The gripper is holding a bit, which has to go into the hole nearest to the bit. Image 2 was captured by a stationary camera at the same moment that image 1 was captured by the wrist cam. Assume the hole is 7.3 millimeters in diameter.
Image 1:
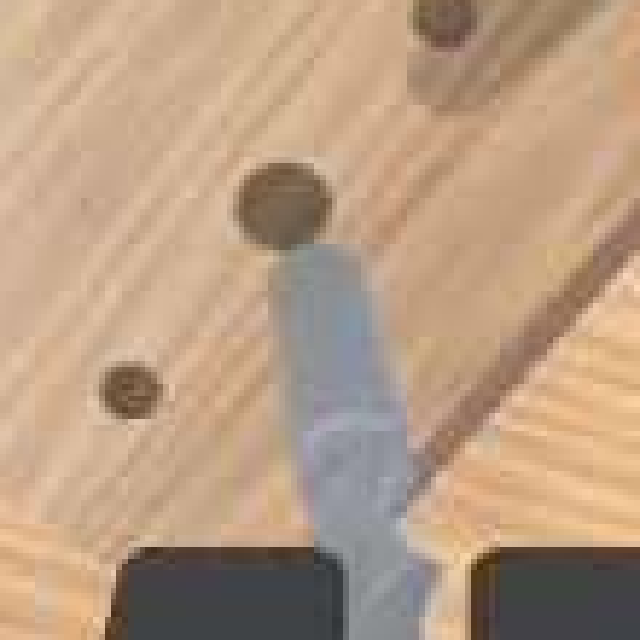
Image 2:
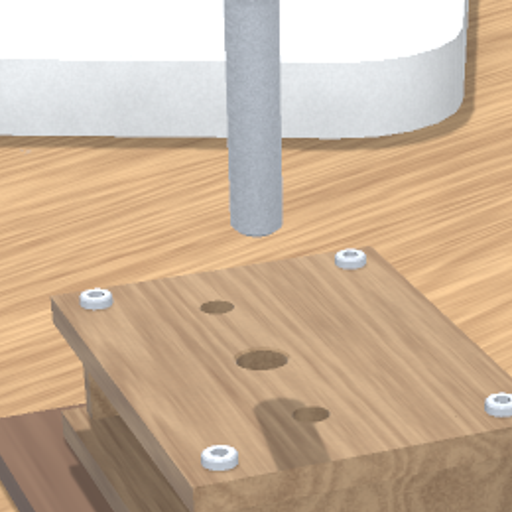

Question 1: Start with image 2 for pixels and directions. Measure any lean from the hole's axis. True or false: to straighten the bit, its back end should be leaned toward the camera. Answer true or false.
false

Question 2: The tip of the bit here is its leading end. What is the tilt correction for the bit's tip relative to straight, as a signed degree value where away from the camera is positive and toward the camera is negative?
-8°

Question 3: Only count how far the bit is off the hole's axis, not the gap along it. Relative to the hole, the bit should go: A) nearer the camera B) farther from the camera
B

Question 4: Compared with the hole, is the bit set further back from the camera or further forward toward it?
Further forward
